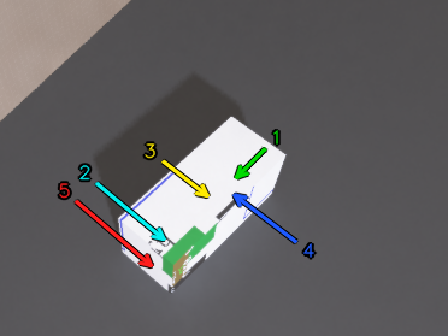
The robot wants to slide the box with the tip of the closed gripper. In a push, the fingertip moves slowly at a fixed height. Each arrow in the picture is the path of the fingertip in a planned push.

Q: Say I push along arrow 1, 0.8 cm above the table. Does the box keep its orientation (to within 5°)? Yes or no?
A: Yes
